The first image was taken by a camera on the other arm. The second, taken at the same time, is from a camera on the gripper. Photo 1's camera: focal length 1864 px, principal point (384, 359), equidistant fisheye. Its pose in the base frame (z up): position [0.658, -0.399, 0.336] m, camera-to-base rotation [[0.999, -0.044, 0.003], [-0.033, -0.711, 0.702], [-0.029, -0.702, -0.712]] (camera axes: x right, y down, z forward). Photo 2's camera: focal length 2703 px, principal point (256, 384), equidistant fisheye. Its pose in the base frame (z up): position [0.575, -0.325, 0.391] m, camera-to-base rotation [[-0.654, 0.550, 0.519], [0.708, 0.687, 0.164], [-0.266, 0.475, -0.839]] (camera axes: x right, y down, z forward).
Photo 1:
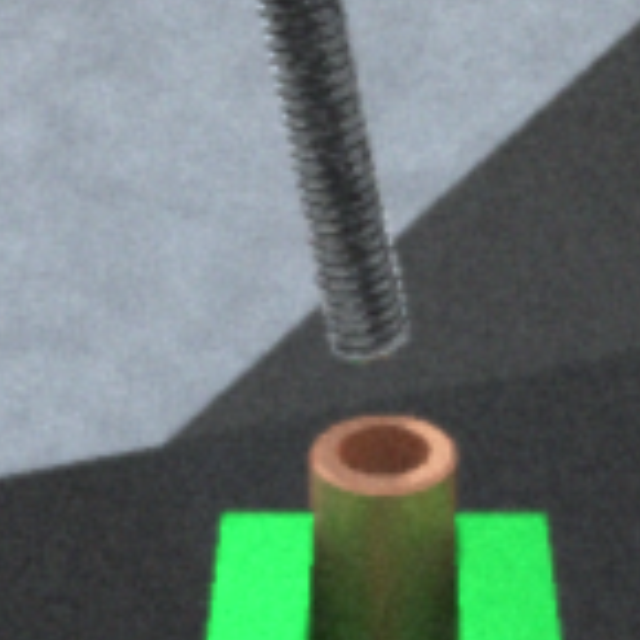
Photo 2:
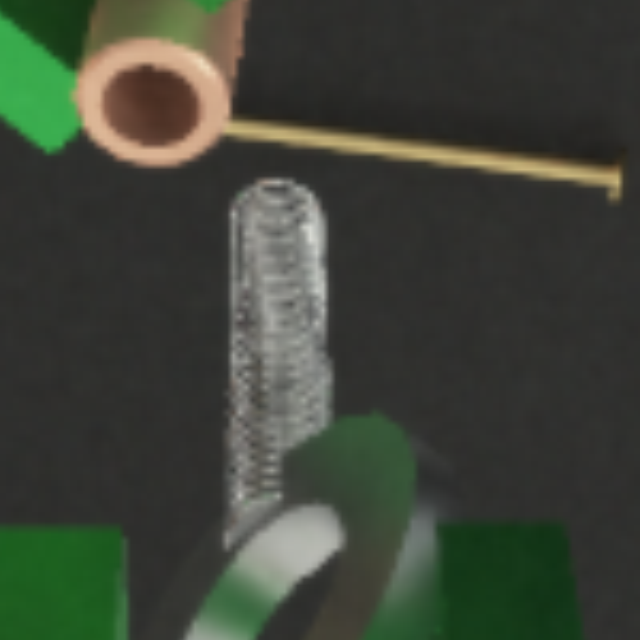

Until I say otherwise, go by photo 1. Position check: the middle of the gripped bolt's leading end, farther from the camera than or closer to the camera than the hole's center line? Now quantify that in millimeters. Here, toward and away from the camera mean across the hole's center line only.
10.3 mm farther
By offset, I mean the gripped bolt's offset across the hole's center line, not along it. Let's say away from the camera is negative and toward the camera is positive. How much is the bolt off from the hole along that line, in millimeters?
-10.3 mm
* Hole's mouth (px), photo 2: (151, 106)
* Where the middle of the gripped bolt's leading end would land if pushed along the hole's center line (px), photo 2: (279, 190)
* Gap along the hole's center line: 2.8 mm
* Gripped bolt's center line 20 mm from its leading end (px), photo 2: (278, 388)
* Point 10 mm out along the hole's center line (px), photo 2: (131, 202)
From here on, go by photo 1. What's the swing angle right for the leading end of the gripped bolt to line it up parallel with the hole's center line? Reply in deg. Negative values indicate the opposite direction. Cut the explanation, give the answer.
-10
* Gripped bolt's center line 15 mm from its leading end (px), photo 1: (332, 157)
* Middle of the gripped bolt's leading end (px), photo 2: (276, 216)
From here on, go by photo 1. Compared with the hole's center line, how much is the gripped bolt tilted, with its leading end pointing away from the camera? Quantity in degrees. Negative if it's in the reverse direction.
2
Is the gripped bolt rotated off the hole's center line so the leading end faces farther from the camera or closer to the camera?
Farther
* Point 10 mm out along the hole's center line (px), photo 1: (384, 322)
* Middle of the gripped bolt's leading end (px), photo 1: (370, 341)
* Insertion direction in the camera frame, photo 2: [0.09, -0.66, 0.74]
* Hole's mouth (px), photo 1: (384, 450)
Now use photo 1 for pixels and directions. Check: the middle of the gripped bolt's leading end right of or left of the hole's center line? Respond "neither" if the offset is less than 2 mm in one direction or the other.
neither
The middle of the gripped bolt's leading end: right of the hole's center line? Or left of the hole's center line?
Left
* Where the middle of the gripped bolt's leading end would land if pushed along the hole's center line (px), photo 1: (370, 374)
